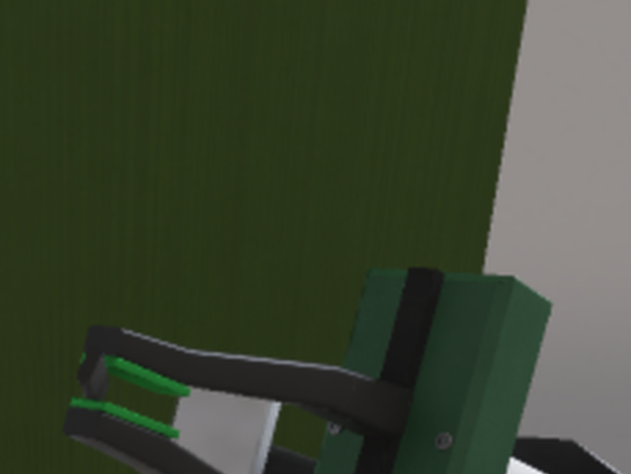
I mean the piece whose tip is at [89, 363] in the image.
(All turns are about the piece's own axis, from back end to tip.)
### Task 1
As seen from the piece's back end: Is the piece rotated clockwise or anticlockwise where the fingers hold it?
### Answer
Anticlockwise
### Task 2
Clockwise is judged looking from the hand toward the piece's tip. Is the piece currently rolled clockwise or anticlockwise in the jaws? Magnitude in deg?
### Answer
Anticlockwise, 11.0 degrees
